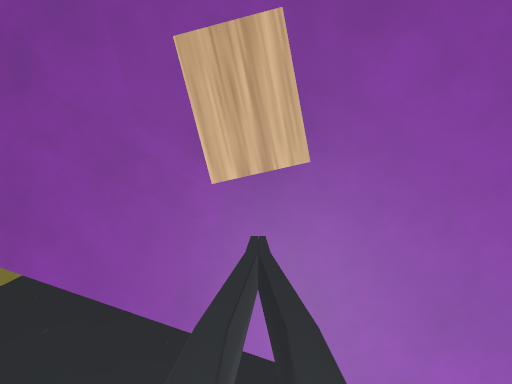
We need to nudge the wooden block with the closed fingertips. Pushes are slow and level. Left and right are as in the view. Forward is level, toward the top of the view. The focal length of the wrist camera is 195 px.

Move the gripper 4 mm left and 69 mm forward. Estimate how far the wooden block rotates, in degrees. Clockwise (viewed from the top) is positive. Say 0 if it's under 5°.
0

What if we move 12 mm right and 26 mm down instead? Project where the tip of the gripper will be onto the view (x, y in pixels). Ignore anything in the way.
(273, 237)
